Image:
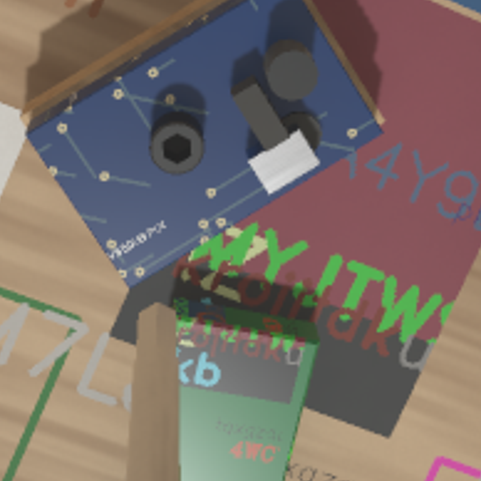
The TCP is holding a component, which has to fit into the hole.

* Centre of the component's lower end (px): (157, 321)
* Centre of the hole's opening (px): (177, 148)
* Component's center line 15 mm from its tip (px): (155, 393)
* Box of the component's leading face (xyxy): [138, 302, 177, 339]
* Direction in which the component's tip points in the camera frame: [-0.10, -0.20, 0.97]
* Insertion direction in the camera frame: [-0.12, -0.16, 0.98]
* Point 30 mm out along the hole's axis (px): (180, 214)
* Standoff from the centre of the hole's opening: 64.3 mm
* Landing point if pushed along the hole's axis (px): (158, 146)
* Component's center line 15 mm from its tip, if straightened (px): (157, 387)
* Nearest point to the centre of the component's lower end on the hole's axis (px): (185, 324)

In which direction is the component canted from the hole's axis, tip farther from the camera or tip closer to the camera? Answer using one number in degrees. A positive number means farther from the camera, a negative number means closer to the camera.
-2

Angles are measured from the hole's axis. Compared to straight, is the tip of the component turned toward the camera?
Yes
